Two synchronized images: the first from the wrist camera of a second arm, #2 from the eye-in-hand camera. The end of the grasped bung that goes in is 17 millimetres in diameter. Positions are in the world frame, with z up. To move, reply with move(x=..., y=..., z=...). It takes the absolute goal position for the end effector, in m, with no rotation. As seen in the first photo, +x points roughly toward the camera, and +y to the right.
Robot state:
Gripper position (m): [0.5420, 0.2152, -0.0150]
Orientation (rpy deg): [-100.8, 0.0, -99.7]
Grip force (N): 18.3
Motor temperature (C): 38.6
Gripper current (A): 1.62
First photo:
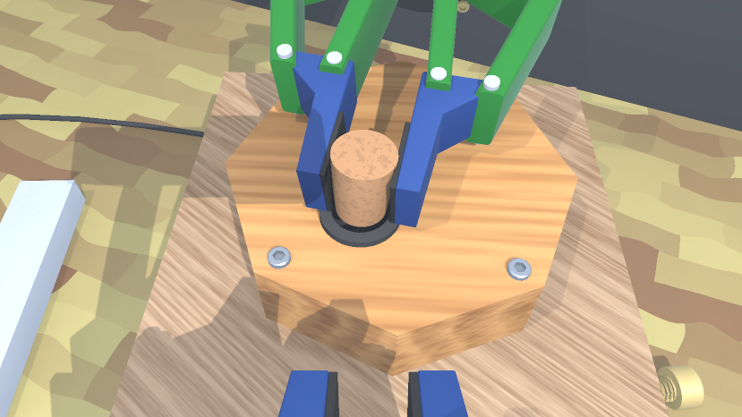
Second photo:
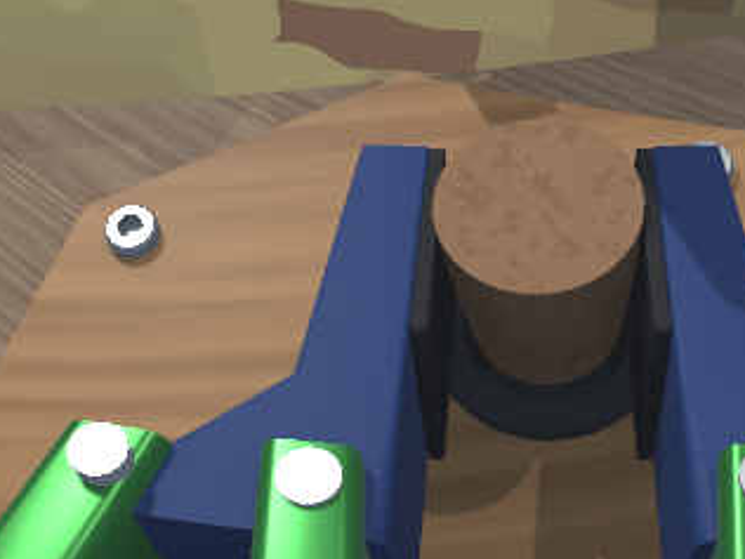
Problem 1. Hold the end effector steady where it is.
move(x=0.5420, y=0.2152, z=-0.0150)
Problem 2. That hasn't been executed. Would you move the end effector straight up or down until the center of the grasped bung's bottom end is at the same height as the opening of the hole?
move(x=0.5420, y=0.2152, z=-0.0162)
